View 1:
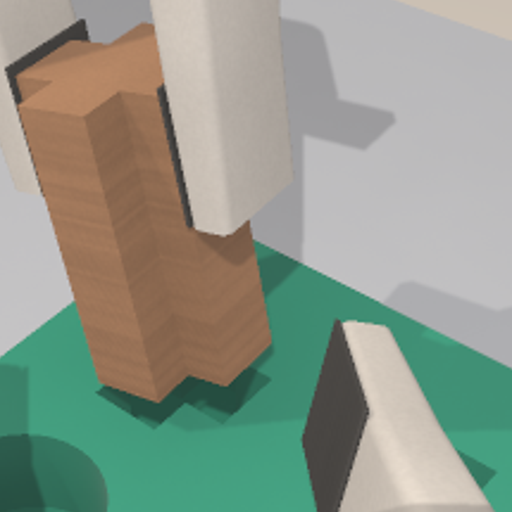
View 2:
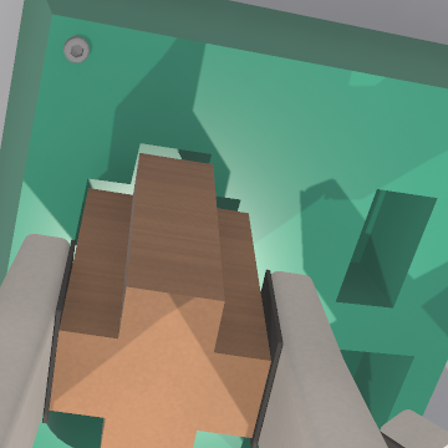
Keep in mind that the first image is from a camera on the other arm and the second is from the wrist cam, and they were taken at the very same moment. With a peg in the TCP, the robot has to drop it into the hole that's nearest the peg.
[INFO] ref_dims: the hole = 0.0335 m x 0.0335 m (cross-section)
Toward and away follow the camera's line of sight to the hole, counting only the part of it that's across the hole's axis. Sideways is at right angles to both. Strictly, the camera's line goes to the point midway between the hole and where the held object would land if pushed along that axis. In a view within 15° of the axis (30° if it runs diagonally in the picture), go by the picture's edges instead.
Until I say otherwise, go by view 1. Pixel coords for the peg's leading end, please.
(181,344)

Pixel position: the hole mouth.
(181,362)

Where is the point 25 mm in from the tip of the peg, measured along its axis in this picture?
(154,235)

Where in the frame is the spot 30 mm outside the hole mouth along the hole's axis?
(176,246)

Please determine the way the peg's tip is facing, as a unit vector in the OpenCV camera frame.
[0.21, 0.78, 0.59]

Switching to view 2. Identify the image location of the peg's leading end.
(163,233)

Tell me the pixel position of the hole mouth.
(157,222)

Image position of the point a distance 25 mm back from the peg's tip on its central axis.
(161,288)

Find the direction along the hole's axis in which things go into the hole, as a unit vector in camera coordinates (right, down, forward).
[-0.22, -0.54, 0.81]

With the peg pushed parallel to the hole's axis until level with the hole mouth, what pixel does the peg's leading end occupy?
(158,222)

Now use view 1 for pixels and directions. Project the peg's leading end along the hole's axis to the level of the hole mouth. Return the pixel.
(181,362)

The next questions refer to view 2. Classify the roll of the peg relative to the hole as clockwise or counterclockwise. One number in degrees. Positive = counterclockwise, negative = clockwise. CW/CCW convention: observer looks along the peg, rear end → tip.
4

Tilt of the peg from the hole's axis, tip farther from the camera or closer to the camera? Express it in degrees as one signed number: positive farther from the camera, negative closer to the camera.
8

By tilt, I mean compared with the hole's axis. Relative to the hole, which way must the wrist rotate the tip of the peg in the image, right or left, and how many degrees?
Left, 10 degrees

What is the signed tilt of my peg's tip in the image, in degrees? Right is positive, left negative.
10°
